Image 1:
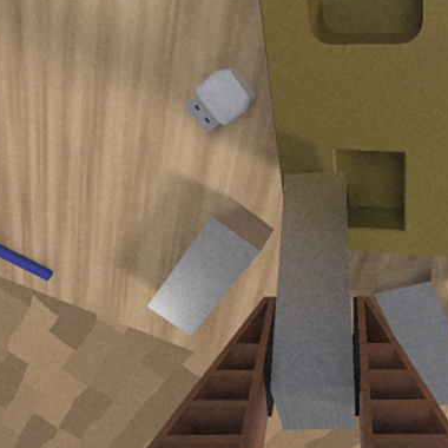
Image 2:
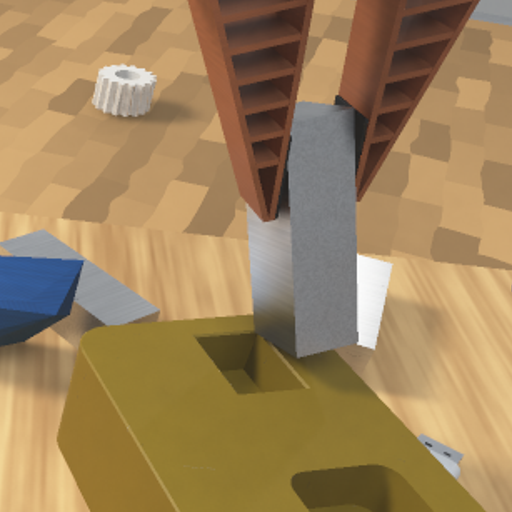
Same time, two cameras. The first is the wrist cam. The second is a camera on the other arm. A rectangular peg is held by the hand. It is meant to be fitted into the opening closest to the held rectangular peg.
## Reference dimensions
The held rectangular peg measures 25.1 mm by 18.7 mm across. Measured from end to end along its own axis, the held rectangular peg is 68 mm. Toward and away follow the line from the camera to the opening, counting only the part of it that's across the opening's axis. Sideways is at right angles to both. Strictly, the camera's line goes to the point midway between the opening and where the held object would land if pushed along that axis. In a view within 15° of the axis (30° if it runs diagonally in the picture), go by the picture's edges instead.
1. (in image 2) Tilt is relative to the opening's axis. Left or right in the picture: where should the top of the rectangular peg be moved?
Right

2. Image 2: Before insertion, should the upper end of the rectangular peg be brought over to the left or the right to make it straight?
right

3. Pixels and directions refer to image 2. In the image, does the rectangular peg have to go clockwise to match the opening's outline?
No.

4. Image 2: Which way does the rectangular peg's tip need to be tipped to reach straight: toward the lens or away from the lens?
Away from the lens, by 7°.

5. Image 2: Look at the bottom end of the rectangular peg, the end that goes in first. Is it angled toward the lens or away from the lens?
toward

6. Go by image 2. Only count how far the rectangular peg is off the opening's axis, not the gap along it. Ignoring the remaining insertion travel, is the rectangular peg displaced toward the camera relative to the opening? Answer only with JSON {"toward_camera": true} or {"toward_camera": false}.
{"toward_camera": false}

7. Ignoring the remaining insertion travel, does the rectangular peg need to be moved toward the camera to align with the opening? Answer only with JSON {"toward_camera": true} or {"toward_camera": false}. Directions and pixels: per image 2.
{"toward_camera": true}

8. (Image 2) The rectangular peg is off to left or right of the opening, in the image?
Right

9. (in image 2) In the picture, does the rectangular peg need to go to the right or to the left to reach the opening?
It needs to go to the left.

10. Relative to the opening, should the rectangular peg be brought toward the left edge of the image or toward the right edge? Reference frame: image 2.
It should be brought toward the left edge.
